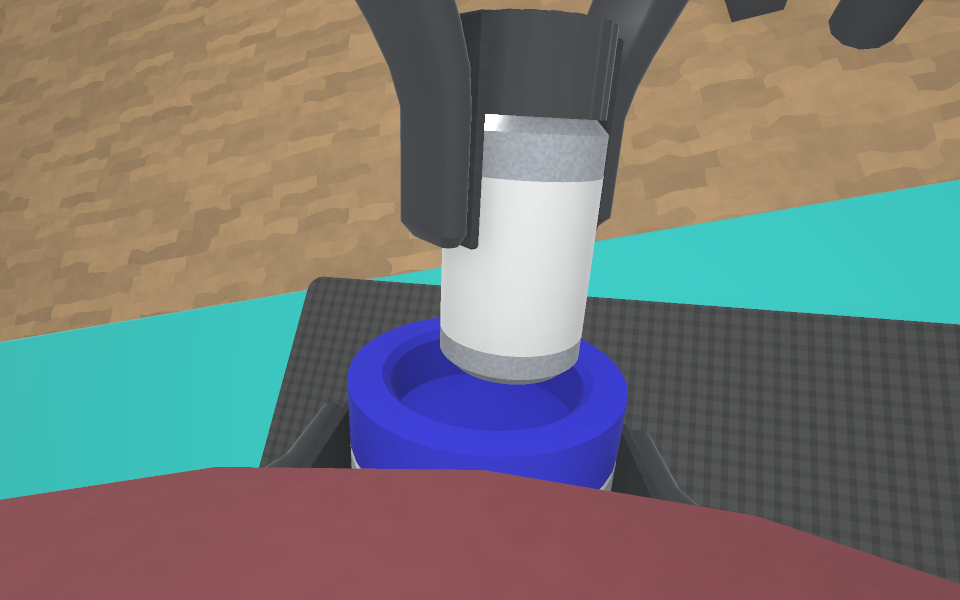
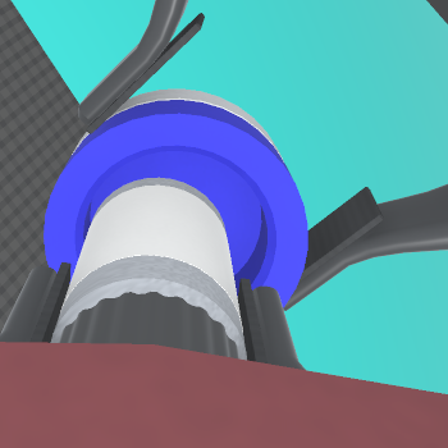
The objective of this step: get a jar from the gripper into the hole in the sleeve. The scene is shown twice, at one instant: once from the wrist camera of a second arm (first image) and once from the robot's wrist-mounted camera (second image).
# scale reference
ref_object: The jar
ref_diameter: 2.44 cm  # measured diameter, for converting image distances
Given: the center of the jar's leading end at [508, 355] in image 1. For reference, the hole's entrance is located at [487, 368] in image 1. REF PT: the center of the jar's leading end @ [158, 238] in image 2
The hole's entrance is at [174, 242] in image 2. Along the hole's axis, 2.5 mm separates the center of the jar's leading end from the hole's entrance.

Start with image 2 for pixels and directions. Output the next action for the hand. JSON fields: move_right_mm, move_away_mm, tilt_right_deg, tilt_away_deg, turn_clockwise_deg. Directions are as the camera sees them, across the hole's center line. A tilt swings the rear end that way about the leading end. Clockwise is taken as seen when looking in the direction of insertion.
{"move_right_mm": 3.1, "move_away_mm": 1.8, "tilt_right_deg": 0, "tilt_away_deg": 0, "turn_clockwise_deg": 0}
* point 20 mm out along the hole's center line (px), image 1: [494, 260]
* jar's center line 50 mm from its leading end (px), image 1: [533, 40]
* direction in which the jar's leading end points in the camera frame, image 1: [-0.05, 0.93, 0.35]
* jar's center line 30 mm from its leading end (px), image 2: [150, 331]
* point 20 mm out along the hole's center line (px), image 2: [173, 297]
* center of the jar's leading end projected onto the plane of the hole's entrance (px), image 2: [158, 232]
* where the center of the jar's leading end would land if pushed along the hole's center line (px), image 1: [507, 367]

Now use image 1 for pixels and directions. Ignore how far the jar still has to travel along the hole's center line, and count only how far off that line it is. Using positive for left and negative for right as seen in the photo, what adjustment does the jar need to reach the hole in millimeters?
+3.5 mm

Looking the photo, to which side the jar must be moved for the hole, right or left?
Left
